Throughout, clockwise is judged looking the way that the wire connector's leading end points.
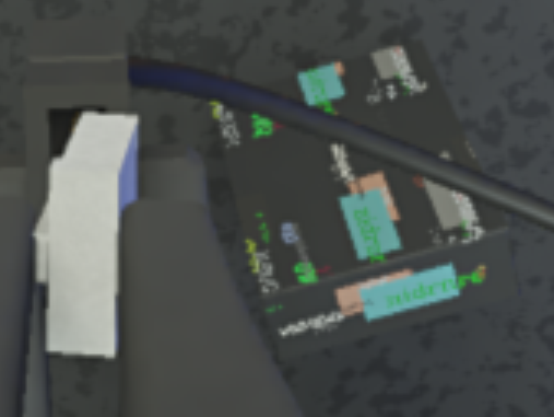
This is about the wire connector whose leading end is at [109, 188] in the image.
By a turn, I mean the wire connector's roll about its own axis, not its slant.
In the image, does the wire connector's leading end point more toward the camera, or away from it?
away
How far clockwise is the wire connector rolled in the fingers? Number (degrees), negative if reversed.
-1
